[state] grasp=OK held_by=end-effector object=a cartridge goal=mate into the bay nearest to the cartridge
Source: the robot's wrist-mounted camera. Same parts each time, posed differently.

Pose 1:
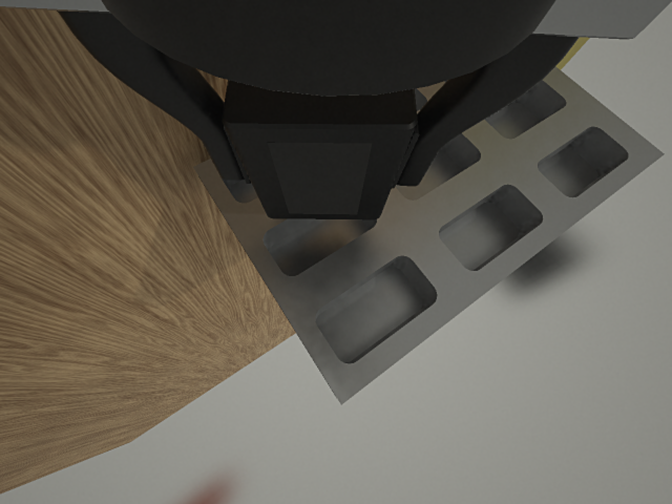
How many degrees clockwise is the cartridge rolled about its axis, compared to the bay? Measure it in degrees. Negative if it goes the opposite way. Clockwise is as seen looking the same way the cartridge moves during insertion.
35

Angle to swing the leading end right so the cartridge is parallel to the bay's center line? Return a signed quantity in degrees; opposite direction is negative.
-2

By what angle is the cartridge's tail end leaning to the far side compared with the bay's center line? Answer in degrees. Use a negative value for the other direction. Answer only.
-2

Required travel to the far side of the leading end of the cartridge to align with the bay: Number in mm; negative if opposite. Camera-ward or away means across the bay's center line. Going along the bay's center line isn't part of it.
-5.6

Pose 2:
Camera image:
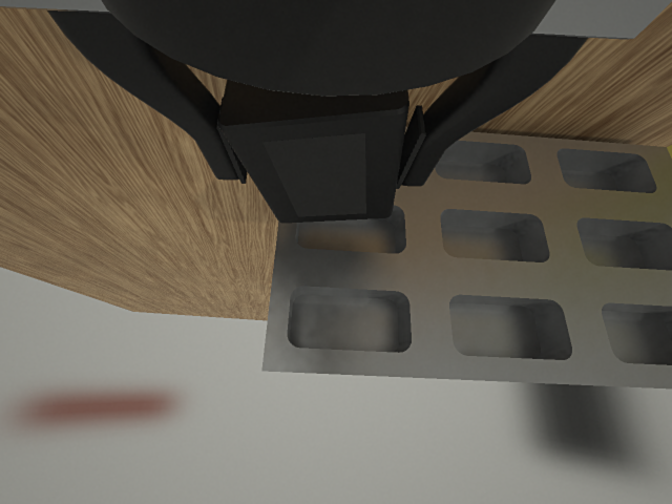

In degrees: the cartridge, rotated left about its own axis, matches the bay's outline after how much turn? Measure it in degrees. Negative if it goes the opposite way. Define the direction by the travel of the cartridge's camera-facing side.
2

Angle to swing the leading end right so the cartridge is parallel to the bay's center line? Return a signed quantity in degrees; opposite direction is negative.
-11

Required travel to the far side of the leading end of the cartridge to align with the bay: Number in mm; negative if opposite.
-0.2

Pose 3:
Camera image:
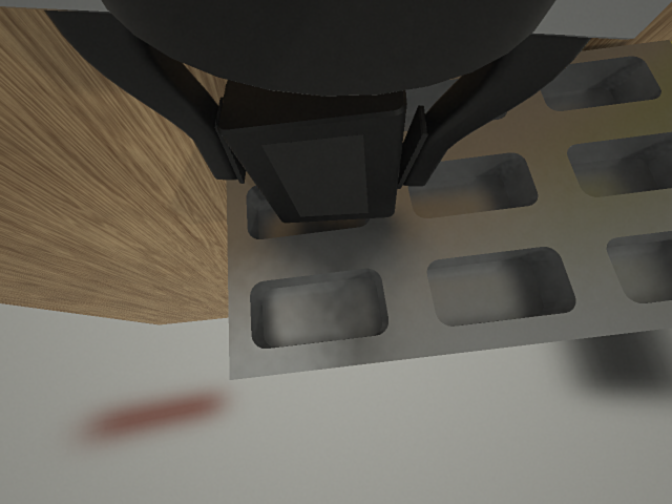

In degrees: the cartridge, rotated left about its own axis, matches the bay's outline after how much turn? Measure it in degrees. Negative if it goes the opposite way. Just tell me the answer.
-7

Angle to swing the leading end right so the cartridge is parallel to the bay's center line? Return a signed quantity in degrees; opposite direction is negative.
-6

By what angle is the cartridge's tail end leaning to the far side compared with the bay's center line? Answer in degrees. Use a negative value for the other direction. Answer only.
5

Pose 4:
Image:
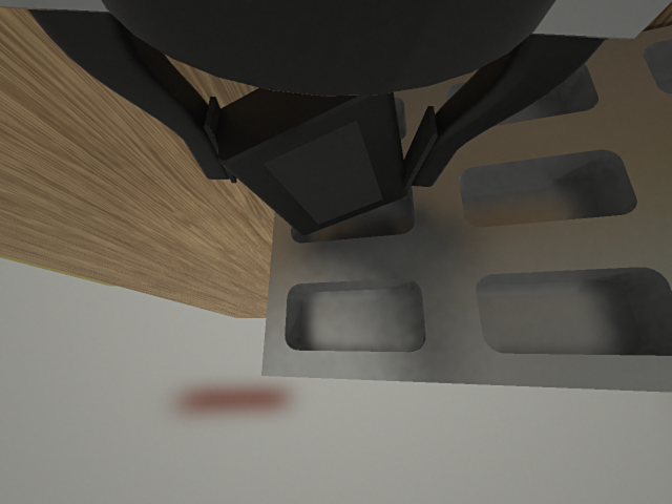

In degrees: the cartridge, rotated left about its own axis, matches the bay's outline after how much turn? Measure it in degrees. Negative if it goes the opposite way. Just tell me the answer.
14

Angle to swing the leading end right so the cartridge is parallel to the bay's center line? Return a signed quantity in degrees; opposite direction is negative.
-4

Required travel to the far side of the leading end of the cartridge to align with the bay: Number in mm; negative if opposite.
-3.4

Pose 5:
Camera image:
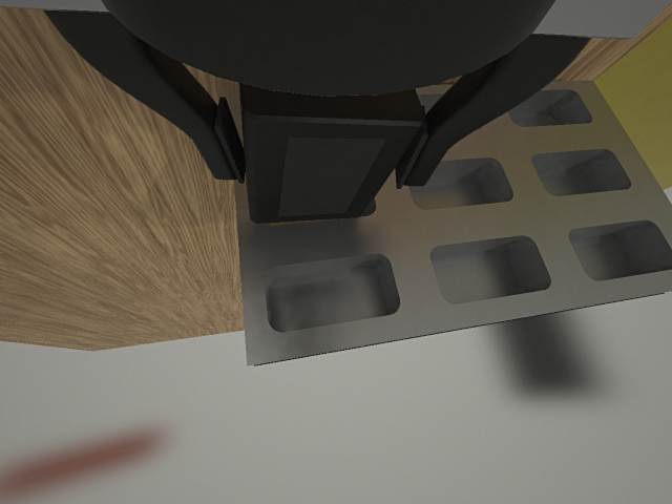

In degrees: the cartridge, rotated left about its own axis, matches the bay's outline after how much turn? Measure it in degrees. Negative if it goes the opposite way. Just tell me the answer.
1

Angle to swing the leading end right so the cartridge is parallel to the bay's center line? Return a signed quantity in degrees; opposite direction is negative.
6

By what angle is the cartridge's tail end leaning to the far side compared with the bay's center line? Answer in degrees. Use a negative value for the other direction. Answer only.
2

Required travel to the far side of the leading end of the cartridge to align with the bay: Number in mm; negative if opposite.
5.9

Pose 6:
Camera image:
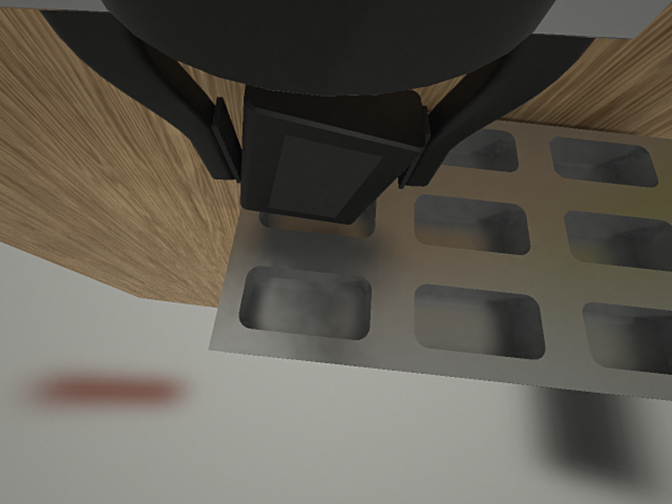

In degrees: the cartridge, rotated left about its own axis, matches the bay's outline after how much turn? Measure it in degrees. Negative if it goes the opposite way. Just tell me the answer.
5

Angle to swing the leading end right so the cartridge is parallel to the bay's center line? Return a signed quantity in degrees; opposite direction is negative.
15

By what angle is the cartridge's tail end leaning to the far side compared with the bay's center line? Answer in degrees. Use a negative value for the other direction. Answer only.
-3

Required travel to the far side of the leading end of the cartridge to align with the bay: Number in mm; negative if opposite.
1.0
